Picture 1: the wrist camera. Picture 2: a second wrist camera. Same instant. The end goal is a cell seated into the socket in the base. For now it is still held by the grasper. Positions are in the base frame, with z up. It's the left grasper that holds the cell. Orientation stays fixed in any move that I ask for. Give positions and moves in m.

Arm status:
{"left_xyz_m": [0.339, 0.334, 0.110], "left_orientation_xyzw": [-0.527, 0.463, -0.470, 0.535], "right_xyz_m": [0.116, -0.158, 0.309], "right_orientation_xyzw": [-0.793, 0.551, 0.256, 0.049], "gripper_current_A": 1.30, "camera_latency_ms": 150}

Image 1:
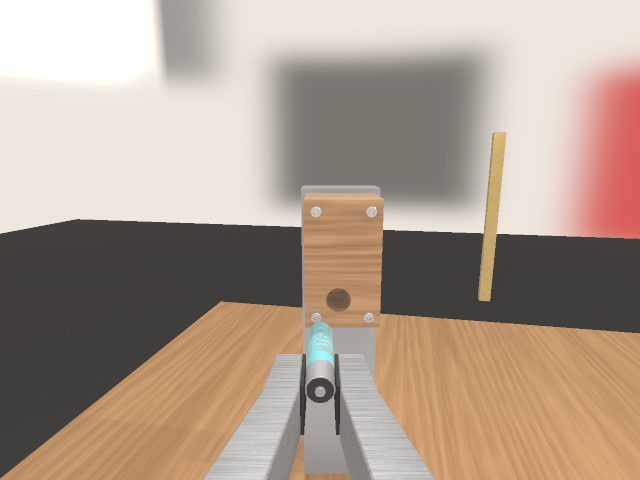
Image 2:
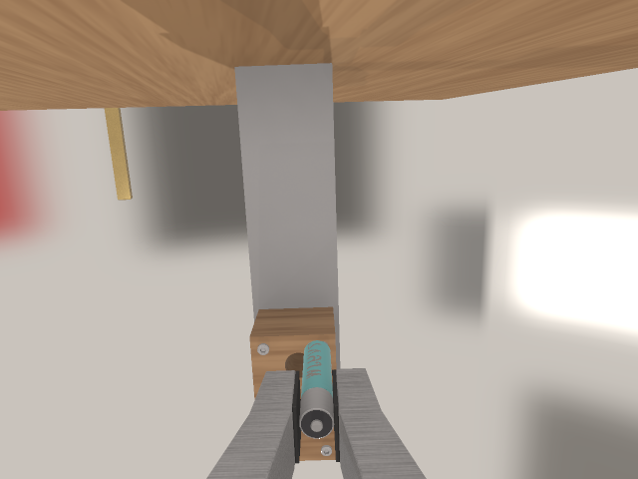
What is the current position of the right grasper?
[0.116, -0.158, 0.309]
